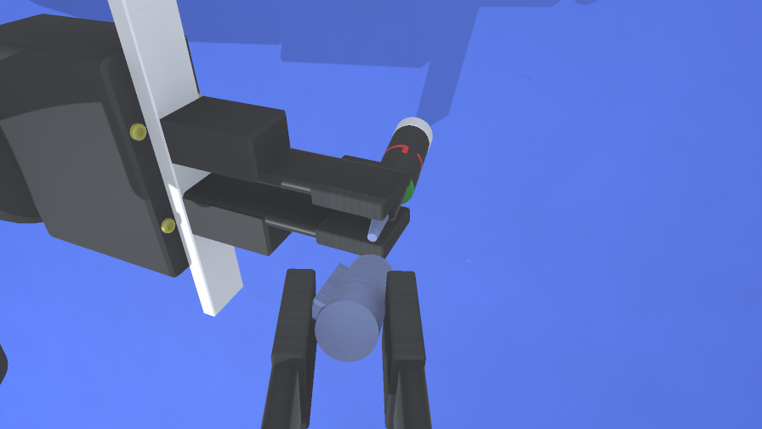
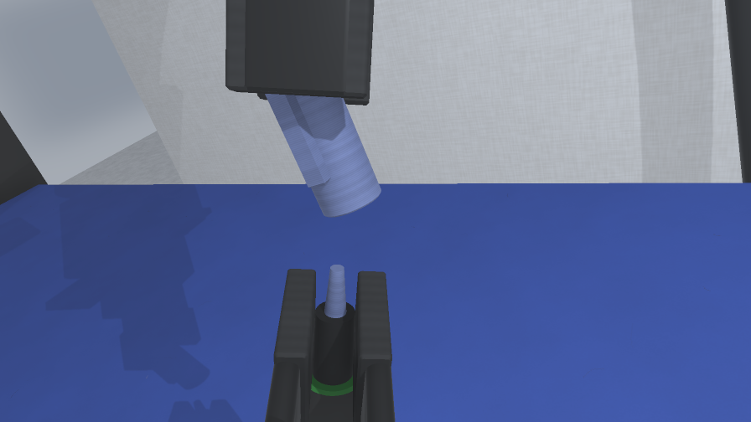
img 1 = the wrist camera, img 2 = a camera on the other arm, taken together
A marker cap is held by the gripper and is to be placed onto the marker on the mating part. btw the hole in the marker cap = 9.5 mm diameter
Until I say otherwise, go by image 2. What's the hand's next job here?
Swing the marker cap's back end 26° right and 6° to the near side, pivoting on its leading end. Move the marker cap 2.3 mm left and 2.7 mm to the near side. Then guide it straight on.
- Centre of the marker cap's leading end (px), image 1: [370, 277]
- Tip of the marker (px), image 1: [372, 237]
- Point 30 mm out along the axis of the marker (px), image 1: [338, 321]
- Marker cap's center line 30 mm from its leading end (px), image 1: [350, 323]
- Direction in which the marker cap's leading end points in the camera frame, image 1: [0.11, -0.17, 0.98]
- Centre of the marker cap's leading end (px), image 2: [352, 203]
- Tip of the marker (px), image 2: [337, 267]
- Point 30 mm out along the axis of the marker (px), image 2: [343, 111]
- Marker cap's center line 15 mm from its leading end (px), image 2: [319, 127]
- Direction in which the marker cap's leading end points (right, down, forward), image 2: [0.37, 0.88, 0.30]
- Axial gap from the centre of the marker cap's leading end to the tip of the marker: 12.4 mm
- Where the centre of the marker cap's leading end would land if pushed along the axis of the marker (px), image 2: [349, 261]
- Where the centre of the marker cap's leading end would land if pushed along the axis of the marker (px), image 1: [382, 246]
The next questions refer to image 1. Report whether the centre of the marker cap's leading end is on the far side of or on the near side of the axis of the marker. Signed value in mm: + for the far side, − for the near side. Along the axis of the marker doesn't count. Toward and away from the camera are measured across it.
+1.4
